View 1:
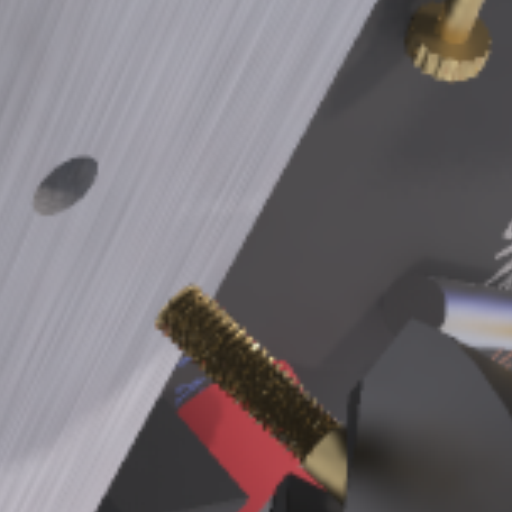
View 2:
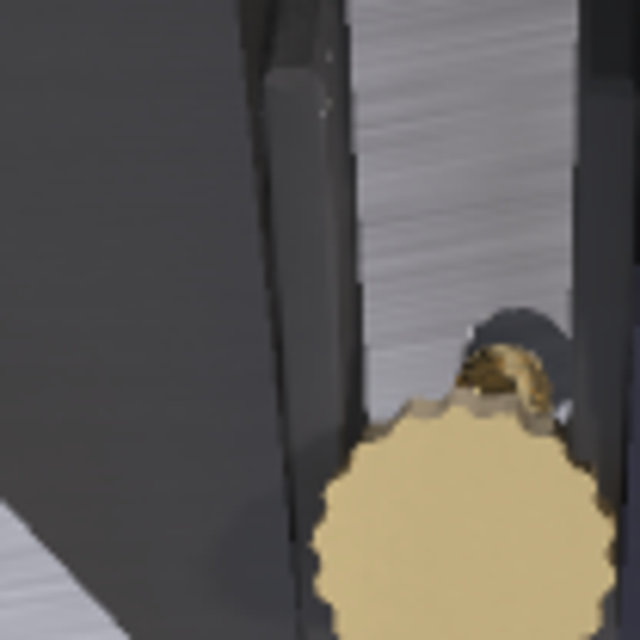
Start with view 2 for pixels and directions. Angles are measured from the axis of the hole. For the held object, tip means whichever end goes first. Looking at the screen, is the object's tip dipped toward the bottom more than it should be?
No
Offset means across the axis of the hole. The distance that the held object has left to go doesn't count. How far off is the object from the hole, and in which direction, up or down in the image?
1.1 mm down
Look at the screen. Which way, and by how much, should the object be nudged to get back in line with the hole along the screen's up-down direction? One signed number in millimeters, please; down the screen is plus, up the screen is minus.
-1.1 mm
